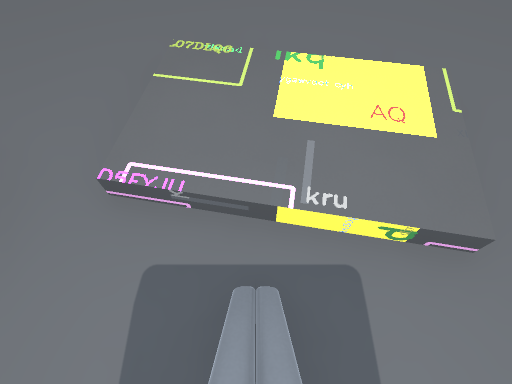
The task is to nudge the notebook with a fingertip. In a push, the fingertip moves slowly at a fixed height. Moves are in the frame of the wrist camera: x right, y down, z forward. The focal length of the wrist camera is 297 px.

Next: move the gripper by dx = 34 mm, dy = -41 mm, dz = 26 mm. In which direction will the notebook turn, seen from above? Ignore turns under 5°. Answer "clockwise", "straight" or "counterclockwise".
counterclockwise
